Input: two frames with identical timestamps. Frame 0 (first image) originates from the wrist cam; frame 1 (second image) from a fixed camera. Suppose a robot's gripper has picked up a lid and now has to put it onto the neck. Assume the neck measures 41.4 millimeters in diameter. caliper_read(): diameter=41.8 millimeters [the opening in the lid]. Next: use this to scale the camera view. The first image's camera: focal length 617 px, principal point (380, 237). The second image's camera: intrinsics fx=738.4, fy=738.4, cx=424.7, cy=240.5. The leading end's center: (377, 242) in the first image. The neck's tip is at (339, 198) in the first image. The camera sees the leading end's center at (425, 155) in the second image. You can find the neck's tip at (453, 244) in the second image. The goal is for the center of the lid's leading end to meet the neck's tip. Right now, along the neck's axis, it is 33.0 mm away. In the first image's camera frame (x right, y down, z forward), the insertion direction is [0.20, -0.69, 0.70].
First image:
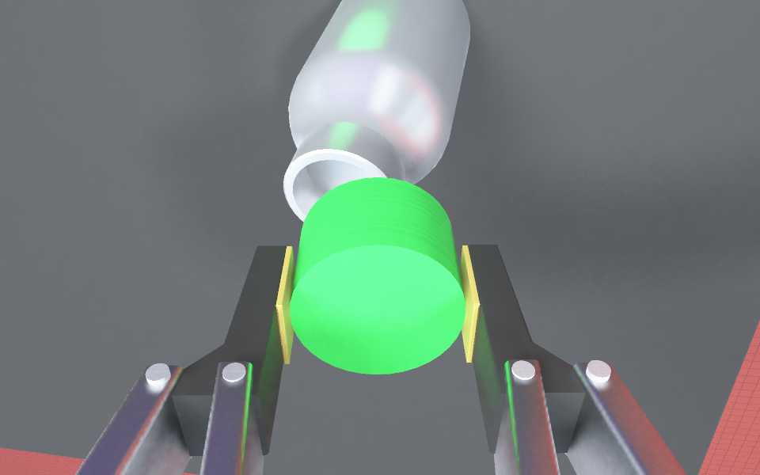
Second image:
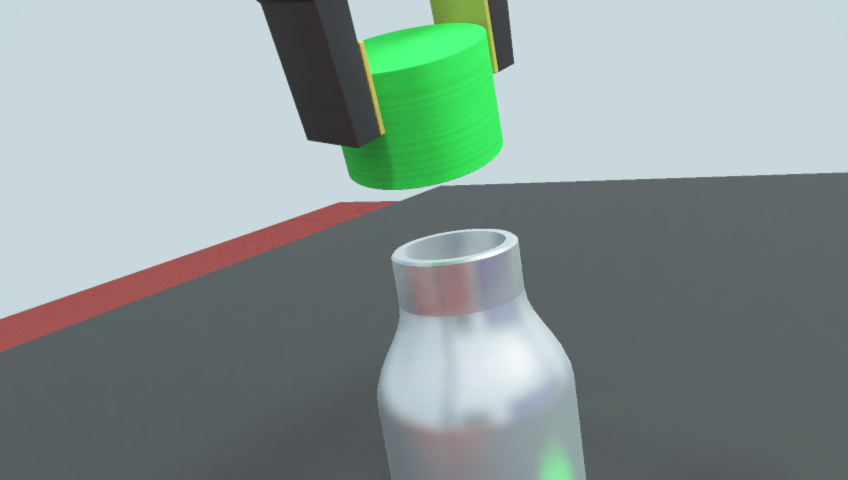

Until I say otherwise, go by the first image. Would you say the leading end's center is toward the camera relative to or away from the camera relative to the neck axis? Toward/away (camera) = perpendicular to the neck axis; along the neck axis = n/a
toward

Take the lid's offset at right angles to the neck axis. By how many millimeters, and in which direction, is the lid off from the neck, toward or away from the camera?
19.7 mm toward the camera

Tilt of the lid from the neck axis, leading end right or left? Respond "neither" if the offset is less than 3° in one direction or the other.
left

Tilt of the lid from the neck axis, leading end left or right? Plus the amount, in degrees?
9° left

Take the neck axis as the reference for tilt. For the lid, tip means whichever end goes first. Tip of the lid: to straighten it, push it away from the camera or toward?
Toward

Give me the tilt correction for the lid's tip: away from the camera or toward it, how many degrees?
Toward the camera, 11°

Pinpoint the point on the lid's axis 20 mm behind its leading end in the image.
(377, 286)

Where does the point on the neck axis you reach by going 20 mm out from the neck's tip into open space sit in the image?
(324, 237)

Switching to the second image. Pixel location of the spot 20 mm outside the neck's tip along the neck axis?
(445, 184)

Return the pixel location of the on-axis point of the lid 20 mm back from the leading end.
(410, 87)

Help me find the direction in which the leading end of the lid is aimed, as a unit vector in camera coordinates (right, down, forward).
[0.20, 0.87, 0.46]

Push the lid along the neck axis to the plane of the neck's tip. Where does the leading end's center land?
(442, 267)

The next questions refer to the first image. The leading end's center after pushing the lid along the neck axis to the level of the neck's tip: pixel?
(397, 173)

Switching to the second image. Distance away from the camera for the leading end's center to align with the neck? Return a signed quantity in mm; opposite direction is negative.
24.9

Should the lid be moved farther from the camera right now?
Yes

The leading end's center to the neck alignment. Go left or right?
right
